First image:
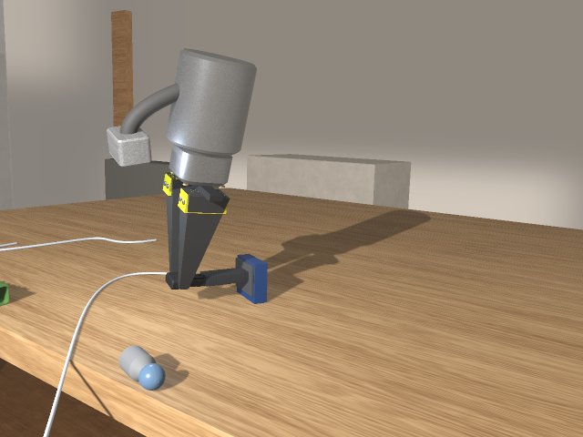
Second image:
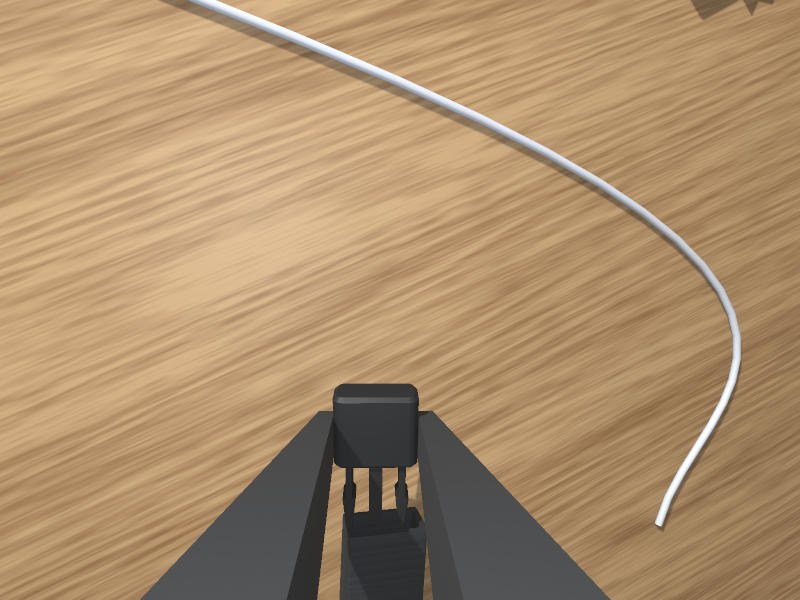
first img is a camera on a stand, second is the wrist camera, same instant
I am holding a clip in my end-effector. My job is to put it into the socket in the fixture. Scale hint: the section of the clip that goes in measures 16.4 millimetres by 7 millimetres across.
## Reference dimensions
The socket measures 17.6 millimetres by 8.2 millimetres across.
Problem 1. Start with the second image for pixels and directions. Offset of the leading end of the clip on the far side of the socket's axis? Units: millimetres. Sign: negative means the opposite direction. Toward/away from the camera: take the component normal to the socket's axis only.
-1

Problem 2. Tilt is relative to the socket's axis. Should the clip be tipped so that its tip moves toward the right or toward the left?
Its tip should move toward the left.

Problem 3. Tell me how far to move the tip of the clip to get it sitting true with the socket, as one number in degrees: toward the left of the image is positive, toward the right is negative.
2.3°

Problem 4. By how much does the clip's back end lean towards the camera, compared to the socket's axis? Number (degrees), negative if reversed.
5.8

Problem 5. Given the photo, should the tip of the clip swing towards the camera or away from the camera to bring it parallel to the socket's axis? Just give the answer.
towards

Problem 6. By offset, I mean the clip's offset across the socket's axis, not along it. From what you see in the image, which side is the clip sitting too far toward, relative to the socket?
The left

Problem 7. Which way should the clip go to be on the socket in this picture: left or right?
right

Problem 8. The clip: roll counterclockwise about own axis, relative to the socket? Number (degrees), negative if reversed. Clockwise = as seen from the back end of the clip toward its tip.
-12.9

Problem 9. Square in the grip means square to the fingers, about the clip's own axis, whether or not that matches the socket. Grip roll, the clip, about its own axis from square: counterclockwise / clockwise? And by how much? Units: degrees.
0.0°
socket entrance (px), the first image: [203, 278]
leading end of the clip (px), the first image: [202, 279]
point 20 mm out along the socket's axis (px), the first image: [183, 281]
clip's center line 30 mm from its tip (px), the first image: [174, 280]
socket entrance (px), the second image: [384, 521]
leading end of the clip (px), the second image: [375, 517]
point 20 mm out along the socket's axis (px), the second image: [388, 448]
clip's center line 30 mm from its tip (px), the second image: [375, 411]
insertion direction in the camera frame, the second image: [-0.05, 0.99, 0.14]
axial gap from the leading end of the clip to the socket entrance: 1 mm
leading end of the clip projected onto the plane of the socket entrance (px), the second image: [375, 522]
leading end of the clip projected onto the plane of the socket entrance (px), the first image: [203, 279]

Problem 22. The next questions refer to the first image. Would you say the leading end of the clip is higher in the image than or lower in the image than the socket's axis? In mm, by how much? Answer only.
lower, 1 mm
